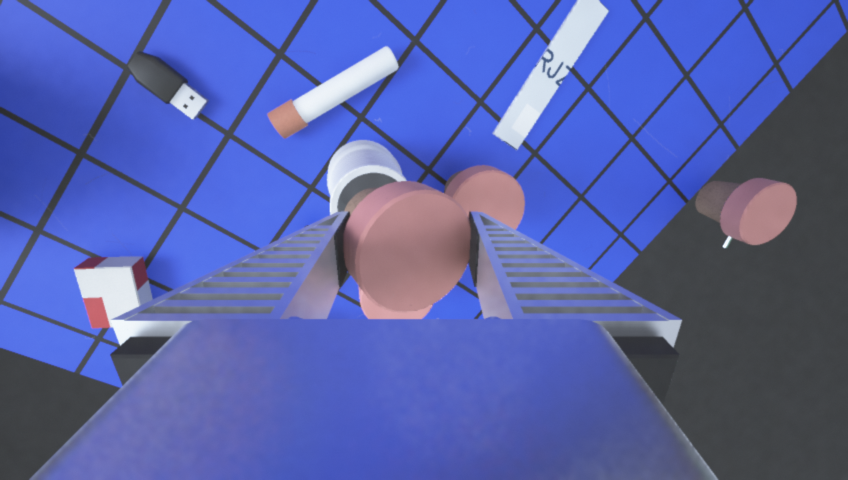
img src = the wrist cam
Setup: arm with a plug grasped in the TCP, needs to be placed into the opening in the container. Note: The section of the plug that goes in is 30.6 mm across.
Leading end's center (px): [373, 218]
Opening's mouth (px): [374, 208]
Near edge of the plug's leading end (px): [365, 189]
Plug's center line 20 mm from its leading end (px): [392, 233]
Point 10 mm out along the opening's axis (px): [376, 215]
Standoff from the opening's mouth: 7.0 mm
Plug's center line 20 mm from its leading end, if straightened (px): [378, 235]
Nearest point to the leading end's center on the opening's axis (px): [375, 213]
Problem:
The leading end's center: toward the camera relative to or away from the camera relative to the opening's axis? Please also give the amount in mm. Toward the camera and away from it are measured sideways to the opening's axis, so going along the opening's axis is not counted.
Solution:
1.6 mm away
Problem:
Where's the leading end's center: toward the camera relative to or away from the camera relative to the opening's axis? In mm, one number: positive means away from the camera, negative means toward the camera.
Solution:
+1.6
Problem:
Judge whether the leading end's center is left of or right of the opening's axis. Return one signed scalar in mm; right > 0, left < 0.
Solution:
-1.5
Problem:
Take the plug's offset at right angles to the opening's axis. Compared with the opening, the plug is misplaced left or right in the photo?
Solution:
Left
